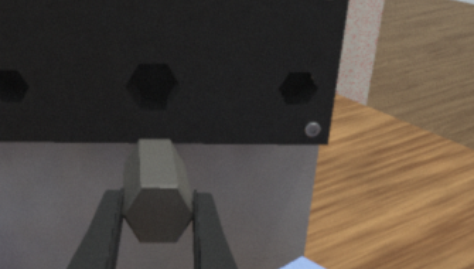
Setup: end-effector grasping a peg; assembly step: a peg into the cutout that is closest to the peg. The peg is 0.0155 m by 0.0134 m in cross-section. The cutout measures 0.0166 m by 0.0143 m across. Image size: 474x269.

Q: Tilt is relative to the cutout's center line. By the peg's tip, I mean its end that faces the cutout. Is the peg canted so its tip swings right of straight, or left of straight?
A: Left
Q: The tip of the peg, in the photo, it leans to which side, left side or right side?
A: left
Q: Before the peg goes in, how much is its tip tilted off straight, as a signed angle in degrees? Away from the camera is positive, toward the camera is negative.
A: +8°
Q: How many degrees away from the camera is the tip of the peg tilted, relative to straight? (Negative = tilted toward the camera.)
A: 8°
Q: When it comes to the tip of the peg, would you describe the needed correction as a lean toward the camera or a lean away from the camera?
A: Toward
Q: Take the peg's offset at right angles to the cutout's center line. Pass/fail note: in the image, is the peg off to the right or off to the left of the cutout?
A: Off to the right
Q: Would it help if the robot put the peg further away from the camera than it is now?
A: No
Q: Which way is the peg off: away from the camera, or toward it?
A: away
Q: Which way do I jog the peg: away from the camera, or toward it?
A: toward
